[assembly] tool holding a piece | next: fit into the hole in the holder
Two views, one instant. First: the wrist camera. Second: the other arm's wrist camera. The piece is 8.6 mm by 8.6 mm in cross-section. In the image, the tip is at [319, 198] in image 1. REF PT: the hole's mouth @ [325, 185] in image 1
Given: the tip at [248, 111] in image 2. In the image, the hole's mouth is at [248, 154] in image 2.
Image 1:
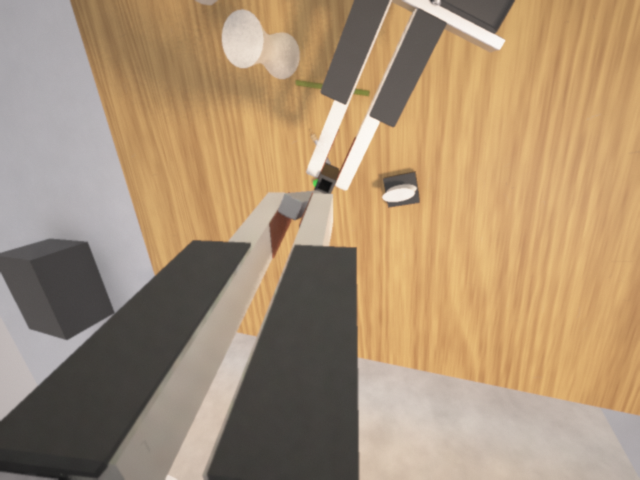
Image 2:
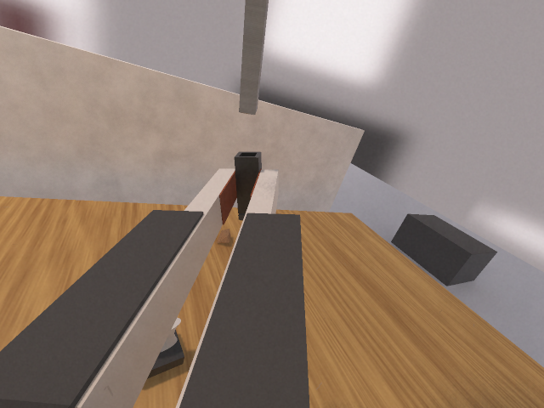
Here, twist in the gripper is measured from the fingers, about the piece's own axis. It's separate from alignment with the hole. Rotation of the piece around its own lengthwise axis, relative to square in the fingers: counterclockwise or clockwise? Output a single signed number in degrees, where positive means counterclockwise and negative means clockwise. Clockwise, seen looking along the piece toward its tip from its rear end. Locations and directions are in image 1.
-23

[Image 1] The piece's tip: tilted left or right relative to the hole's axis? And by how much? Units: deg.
right, 8°

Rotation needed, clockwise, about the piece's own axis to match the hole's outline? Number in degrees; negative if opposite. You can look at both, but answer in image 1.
1

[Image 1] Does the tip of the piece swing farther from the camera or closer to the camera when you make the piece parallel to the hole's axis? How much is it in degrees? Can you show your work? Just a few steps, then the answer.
Tip at [319, 198]
50 mm back along its center line: [304, 203]
If it were straight, that would be at [309, 230]
The difference has a component of 22.8 px closer to the camera
At about 1.75 px/mm, that's 22.8 / 1.75 = 13.0 mm
Its rear end leans asin(13.0 / 50) = 15° that way, so its tip points farther from the camera
=> closer, 15°
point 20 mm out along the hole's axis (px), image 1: [322, 194]
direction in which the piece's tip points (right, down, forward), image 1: [0.16, -0.18, 0.97]
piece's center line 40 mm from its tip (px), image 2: [255, 19]
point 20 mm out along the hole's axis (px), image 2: [246, 117]
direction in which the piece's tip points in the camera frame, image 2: [-0.14, 0.76, 0.63]
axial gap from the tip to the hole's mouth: 22.7 mm
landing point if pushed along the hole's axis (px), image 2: [249, 153]
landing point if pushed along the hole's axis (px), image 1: [323, 188]

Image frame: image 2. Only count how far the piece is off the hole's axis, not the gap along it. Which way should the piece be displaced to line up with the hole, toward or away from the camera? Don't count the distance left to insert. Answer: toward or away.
toward

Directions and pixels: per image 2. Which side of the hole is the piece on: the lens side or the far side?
the far side

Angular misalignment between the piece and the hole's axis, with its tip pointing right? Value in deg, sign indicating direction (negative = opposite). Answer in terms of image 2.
-7

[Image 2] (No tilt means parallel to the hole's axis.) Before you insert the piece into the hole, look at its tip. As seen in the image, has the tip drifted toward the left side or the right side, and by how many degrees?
The left side, 7 degrees
